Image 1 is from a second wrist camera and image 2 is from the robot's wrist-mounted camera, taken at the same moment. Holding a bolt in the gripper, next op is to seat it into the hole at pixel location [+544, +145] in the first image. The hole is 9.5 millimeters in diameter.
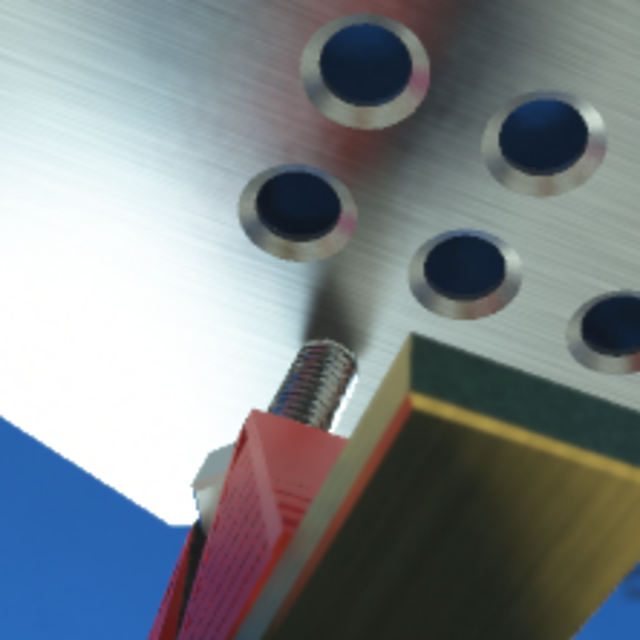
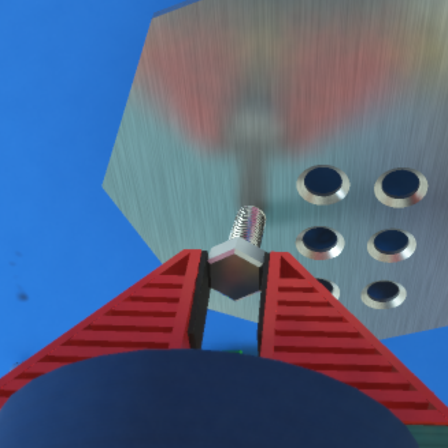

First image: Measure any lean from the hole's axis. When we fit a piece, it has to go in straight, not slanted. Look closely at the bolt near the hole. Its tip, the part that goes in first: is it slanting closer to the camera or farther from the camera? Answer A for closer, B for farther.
B
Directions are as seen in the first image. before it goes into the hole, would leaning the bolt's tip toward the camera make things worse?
no
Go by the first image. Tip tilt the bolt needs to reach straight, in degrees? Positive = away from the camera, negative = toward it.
-4°
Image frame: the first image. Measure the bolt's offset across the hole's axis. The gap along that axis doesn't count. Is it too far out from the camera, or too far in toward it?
Too far out from the camera, 30 mm.
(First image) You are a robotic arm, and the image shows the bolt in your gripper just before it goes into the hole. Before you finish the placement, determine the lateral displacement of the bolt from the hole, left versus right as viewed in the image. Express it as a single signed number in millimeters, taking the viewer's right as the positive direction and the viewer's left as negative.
-24 mm
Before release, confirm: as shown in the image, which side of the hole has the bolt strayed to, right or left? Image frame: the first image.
Left
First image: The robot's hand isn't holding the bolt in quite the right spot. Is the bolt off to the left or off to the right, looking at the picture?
It's off to the left.
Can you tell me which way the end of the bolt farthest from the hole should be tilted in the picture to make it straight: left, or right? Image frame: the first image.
Right
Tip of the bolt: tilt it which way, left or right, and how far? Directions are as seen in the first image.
15° to the left
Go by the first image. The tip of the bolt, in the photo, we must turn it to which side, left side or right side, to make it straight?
left
